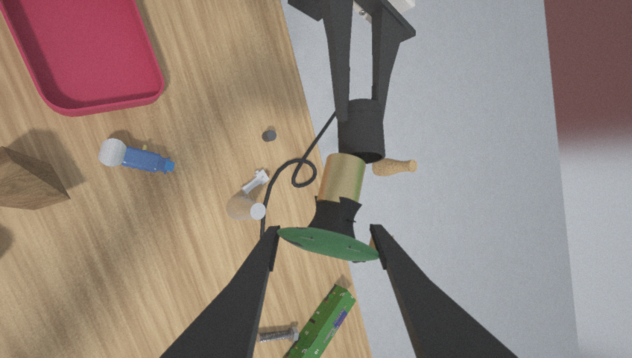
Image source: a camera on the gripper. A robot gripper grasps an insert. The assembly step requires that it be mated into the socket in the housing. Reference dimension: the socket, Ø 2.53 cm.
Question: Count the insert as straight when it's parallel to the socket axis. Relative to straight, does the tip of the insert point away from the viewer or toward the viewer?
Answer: away
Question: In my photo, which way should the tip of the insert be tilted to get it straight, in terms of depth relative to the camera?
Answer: Toward the camera
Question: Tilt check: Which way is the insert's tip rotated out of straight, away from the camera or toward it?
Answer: The tip is rotated 3° away from the camera.
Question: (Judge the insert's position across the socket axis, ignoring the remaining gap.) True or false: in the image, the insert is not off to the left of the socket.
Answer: False
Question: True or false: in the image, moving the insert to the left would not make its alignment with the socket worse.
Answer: False
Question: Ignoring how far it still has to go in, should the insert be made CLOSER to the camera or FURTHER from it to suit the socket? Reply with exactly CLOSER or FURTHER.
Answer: FURTHER
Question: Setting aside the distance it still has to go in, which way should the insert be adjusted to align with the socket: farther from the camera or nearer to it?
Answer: Farther
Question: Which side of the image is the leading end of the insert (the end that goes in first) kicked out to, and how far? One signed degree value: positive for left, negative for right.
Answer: -14°
